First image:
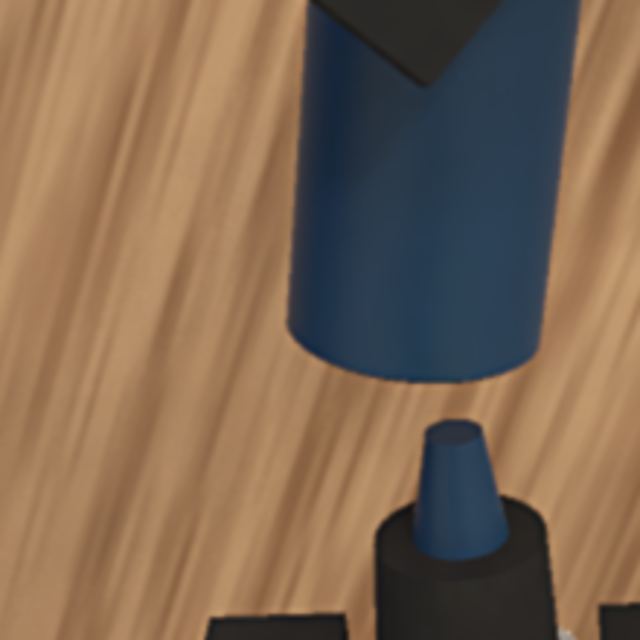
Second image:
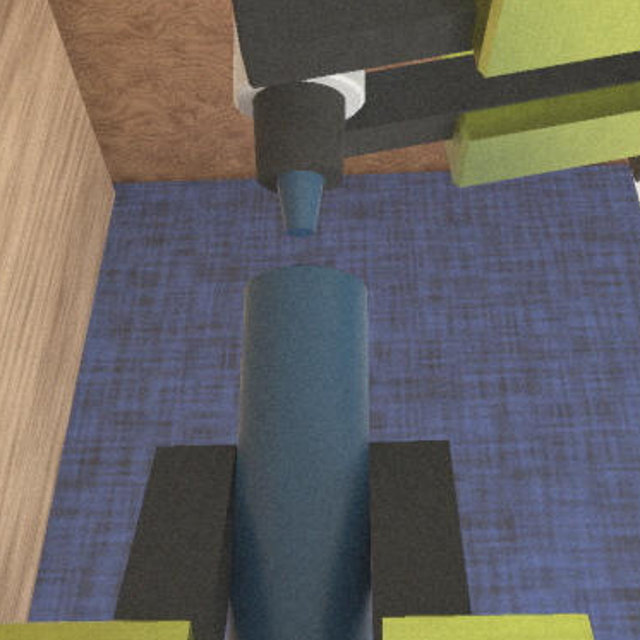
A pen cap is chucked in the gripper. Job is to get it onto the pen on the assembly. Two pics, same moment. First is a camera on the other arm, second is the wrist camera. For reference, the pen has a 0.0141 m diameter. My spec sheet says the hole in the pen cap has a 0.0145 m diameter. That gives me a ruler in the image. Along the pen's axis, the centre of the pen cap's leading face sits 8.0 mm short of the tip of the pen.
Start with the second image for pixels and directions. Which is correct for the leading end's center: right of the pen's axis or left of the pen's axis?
Right
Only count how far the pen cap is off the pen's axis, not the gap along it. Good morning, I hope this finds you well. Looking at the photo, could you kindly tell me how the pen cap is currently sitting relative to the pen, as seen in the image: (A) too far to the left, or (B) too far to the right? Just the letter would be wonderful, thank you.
B
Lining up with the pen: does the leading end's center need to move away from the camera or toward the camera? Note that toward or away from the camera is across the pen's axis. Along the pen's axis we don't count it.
Toward
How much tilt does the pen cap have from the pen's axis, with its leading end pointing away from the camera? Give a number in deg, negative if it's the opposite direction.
+9
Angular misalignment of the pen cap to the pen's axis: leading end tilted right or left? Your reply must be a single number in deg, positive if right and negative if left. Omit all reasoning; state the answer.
+1
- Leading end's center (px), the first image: [413, 331]
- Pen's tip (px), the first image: [453, 431]
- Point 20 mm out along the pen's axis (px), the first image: [435, 161]
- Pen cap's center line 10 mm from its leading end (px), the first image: [426, 194]
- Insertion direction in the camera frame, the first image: [0.04, 0.94, 0.34]
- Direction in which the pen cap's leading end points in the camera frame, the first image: [-0.11, 0.94, 0.33]
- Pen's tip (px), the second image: [300, 232]
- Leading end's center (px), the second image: [306, 290]
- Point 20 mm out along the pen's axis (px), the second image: [301, 369]
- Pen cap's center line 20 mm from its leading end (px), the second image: [303, 425]
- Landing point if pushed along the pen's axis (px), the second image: [305, 237]
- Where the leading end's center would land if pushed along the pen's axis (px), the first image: [421, 436]
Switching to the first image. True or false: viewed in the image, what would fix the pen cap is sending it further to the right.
True
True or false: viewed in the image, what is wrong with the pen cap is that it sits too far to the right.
False
